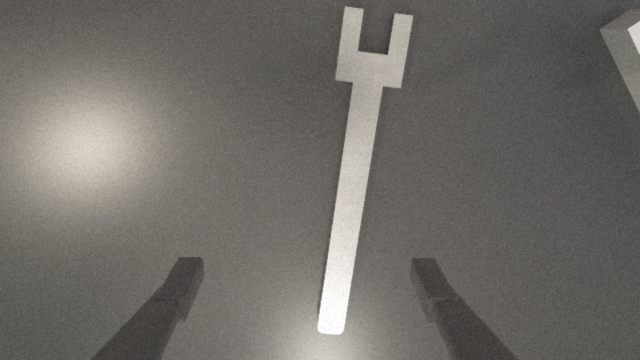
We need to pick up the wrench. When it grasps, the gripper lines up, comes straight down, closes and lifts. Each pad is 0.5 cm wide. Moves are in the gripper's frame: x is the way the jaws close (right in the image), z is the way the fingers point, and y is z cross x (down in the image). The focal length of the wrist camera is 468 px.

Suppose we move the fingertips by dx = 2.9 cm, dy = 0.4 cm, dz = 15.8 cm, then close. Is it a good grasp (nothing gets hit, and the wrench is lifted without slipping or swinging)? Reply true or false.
true

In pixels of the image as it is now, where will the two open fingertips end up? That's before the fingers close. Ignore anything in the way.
[301, 158] and [404, 159]

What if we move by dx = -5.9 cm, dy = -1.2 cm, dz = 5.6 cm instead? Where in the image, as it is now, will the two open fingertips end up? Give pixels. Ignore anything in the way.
[90, 180] and [248, 181]

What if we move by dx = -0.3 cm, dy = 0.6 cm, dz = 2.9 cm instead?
[212, 247] and [385, 248]

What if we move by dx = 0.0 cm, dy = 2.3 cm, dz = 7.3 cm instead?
[239, 238] and [376, 238]

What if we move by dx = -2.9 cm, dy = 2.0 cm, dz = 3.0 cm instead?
[147, 276] and [317, 277]
